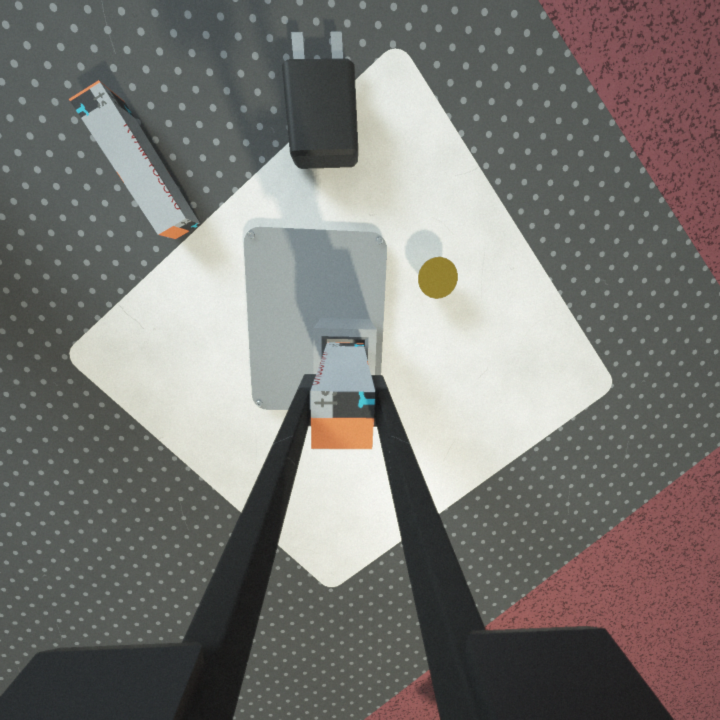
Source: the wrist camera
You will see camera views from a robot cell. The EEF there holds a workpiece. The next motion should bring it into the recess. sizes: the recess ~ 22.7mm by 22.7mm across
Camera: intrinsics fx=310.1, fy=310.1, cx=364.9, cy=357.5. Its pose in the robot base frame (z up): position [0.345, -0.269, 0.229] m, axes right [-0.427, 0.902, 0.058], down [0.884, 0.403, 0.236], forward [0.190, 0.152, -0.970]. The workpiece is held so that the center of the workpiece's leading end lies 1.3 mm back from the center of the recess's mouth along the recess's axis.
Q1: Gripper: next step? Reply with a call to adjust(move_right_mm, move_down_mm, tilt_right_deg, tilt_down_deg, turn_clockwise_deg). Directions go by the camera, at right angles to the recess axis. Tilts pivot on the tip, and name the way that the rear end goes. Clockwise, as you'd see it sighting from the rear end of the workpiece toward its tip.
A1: adjust(-0.1, 0.0, 0, 0, 0)

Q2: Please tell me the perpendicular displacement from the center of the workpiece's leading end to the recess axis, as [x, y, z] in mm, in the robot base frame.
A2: [0.0, -0.1, 0.0]

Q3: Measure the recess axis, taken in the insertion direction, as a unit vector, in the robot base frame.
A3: [0.00, 0.00, -1.00]

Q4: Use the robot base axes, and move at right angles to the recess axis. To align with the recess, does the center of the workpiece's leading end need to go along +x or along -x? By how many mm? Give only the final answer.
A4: 0.0 mm
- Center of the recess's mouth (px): (344, 359)
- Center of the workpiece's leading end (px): (345, 360)
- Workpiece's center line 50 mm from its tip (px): (343, 390)
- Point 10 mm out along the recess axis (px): (344, 363)
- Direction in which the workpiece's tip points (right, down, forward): [-0.05, -0.24, 0.97]
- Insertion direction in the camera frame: [-0.06, -0.24, 0.97]
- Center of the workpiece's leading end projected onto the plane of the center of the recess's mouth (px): (345, 359)
